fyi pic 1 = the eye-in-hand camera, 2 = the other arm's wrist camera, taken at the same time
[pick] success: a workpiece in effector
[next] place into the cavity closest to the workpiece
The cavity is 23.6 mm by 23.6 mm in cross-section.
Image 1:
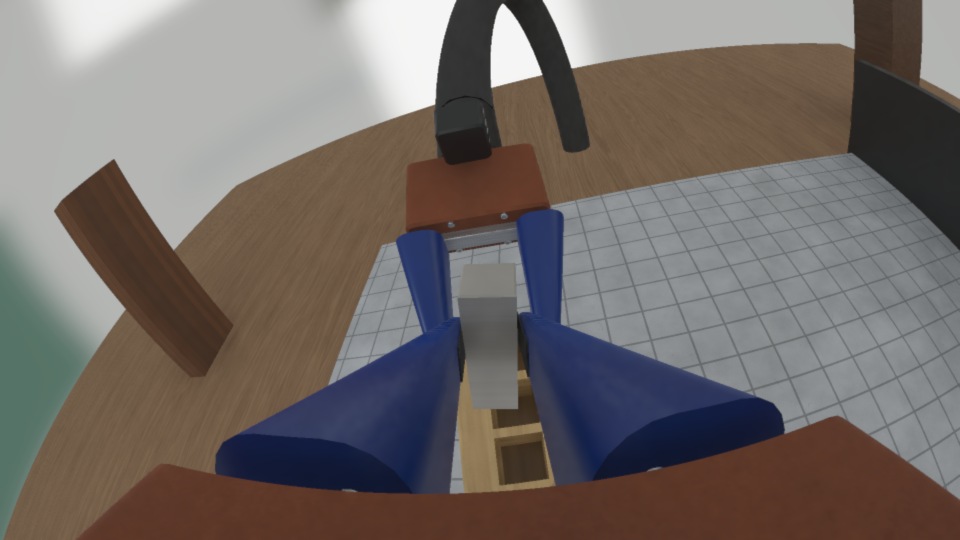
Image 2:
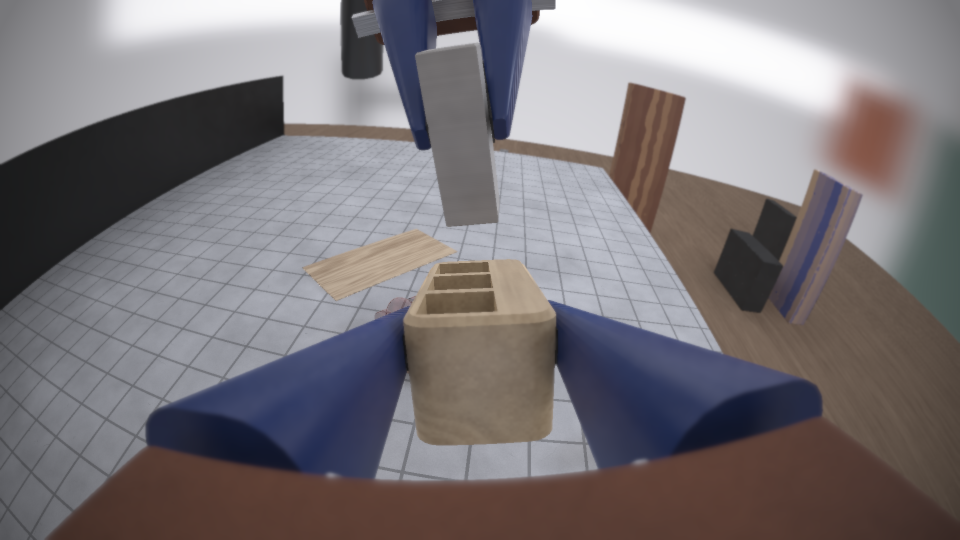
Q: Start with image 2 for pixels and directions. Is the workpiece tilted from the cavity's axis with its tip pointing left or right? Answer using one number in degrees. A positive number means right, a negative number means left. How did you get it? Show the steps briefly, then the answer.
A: Tip at x=474, y=214
50 mm back along its center line: x=454, y=80
If it were straight, that would be at x=469, y=83
The difference has a component of 15.1 px left
At about 2.85 px/mm, that's 15.1 / 2.85 = 5.3 mm
Its back end leans asin(5.3 / 50) = 6° that way, so its tip points right
Answer: 6
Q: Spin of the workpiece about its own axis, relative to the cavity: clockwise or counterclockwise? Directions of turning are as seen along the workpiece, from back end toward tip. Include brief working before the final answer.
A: Across its tip, its midline runs from x=451, y=216 to x=497, y=212
Matched to the cavity, that would run from x=451, y=217 to x=497, y=210
So it's rolled about 6° clockwise
Answer: Clockwise
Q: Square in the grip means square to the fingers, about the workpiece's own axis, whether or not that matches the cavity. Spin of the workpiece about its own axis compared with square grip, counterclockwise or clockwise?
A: Clockwise
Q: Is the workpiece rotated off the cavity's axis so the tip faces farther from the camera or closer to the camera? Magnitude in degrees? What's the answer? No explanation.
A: 22 deg farther
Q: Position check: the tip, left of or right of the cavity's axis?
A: Right
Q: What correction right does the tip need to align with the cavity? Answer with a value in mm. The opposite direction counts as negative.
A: -6.3
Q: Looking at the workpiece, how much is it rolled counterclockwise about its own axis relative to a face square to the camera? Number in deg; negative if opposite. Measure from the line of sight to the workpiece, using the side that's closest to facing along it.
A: -8
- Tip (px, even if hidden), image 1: x=496, y=392
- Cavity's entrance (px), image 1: x=513, y=403
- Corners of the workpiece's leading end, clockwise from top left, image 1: x=477, y=377, x=515, y=377, x=516, y=408, x=474, y=408
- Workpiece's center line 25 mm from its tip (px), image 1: x=493, y=353
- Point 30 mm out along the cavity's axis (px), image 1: x=509, y=387
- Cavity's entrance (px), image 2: x=460, y=281
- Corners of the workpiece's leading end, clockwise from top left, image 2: x=454, y=206, x=498, y=202, x=496, y=222, x=448, y=227
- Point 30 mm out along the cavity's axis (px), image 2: x=457, y=203
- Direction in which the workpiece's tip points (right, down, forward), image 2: [0.13, 0.81, 0.57]
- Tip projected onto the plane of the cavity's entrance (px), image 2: x=477, y=280
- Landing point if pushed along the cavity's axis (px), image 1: x=501, y=405
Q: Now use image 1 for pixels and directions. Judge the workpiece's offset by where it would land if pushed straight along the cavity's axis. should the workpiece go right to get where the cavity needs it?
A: yes
